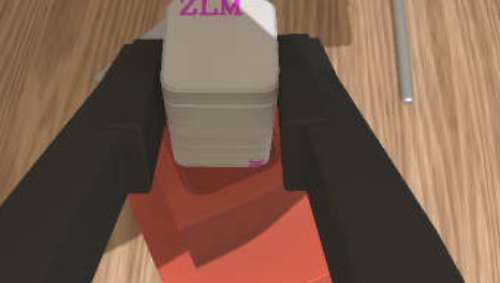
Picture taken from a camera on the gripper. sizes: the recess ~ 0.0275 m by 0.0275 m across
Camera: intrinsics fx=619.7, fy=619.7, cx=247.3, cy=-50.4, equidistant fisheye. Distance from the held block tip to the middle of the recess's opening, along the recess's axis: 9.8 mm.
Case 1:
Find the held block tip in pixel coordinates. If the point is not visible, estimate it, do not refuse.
(221, 125)

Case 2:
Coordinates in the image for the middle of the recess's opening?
(219, 136)

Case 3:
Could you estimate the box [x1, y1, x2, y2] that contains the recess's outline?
[159, 84, 282, 193]

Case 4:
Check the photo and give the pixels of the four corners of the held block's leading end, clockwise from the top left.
(179, 88), (264, 88), (267, 165), (175, 165)

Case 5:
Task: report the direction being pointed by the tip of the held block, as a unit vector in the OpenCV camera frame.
[-0.03, 0.69, 0.72]

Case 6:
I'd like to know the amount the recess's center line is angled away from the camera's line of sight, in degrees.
27

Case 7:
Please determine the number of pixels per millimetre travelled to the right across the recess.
3.4

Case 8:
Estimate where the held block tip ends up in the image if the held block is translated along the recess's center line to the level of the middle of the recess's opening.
(224, 141)

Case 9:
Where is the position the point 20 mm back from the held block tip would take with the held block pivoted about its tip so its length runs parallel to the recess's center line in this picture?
(215, 89)

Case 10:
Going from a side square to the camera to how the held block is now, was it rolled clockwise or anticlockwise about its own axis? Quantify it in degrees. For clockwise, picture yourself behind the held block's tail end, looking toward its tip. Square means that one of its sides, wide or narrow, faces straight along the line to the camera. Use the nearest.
1 degree clockwise

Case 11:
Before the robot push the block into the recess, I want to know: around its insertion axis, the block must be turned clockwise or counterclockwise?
Counterclockwise

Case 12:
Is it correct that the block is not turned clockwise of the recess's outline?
No

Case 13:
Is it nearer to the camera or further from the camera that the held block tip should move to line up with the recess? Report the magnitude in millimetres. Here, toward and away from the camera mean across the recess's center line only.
2 mm further

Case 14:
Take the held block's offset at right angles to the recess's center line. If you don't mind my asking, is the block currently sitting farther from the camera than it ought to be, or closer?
closer

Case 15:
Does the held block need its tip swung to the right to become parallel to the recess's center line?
yes

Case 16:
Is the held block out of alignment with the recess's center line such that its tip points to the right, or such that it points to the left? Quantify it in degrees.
4 degrees left
